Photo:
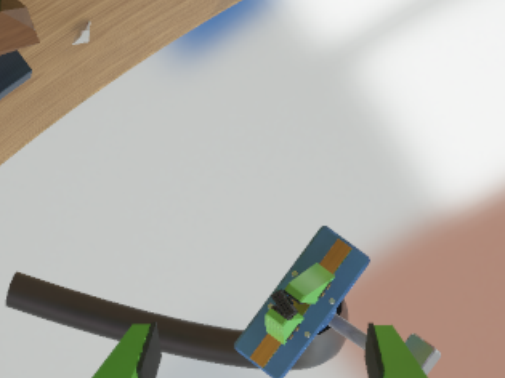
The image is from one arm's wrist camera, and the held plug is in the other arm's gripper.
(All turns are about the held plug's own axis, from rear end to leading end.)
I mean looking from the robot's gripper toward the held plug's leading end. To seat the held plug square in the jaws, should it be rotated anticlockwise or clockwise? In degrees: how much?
18° clockwise

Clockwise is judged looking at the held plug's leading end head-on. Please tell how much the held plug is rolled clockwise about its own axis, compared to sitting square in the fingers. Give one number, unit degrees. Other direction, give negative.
18

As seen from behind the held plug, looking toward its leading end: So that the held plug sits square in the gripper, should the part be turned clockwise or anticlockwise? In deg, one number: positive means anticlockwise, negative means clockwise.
-18
